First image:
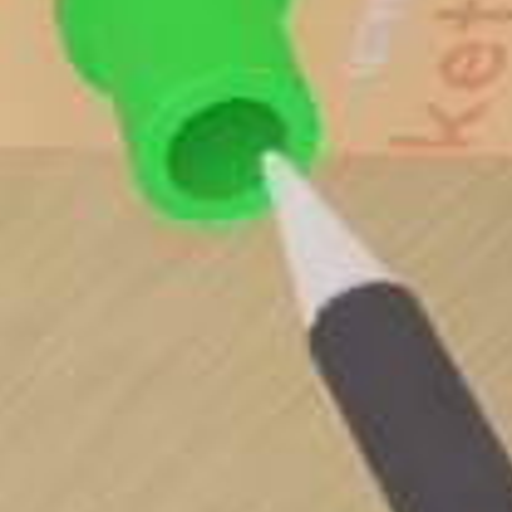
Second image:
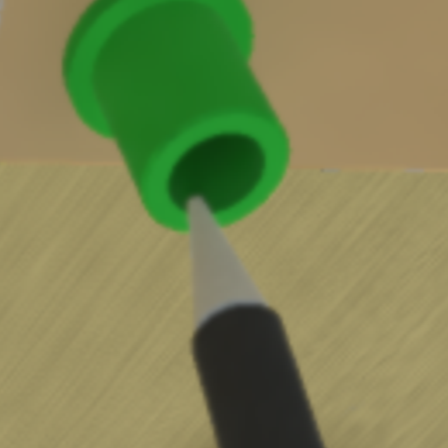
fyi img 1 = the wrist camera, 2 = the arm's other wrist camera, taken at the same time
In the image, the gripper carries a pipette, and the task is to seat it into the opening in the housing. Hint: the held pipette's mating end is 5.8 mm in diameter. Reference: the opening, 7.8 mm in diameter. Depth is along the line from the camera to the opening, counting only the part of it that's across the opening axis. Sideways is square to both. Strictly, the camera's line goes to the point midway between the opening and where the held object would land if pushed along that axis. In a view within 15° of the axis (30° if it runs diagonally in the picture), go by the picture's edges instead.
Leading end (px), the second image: [195, 203]
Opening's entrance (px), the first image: [226, 150]

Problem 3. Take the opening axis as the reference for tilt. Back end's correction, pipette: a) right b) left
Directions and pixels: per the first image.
b
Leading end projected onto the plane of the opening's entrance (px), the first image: [262, 136]
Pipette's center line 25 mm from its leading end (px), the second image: [255, 399]
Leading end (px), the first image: [270, 158]
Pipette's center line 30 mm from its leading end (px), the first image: [436, 460]
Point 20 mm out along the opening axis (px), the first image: [294, 341]
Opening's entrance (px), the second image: [216, 174]
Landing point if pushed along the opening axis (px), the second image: [187, 186]
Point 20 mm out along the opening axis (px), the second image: [290, 322]

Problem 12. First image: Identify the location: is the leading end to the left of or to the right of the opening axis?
Right
